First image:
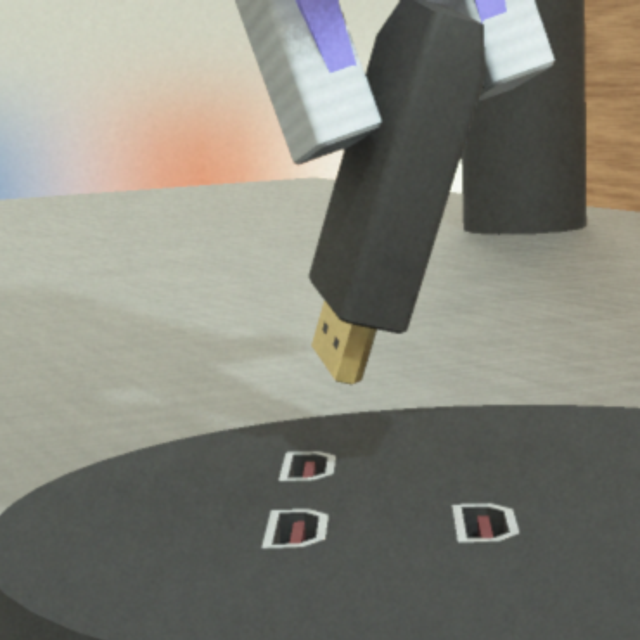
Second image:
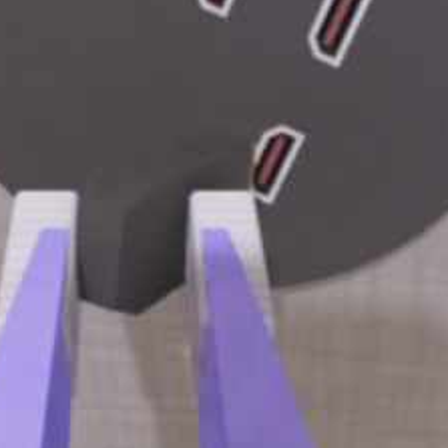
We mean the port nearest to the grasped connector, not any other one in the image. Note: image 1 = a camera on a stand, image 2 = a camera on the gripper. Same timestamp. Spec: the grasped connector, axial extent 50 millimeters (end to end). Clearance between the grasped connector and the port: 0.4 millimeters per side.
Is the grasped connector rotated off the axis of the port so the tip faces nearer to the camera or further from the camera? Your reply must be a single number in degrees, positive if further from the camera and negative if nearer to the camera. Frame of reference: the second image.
9
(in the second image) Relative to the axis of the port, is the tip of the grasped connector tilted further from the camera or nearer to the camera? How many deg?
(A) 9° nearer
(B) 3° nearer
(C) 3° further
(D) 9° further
D
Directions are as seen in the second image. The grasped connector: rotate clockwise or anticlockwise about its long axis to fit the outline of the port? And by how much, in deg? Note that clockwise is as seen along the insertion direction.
Clockwise, 17°
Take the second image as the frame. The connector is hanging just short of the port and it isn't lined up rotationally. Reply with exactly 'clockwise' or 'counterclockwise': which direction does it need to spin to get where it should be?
clockwise
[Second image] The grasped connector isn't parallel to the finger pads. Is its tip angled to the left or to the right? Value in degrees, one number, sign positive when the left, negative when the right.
-30
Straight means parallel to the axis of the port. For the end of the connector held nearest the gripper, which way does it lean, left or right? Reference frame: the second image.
left
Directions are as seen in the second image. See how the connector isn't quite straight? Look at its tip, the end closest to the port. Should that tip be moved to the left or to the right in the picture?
Left
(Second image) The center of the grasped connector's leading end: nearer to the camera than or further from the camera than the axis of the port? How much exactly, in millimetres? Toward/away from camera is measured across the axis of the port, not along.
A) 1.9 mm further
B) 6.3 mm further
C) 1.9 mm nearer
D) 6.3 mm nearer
C
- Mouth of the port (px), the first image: (308, 465)
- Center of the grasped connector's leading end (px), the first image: (337, 367)
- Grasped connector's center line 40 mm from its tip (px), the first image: (421, 83)
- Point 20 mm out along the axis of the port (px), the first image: (302, 326)
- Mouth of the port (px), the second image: (270, 162)
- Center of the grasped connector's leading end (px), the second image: (241, 179)
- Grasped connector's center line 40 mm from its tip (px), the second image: (132, 235)
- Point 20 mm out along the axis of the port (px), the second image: (258, 209)
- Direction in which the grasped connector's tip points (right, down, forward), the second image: [0.50, -0.26, 0.82]
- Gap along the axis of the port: 14.3 mm
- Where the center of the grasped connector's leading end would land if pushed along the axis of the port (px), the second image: (251, 148)
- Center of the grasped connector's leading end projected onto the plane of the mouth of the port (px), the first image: (341, 466)
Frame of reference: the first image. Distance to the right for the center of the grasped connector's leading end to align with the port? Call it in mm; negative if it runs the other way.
-4.7
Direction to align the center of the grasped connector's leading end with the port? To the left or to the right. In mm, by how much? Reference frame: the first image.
Left, 4.7 mm
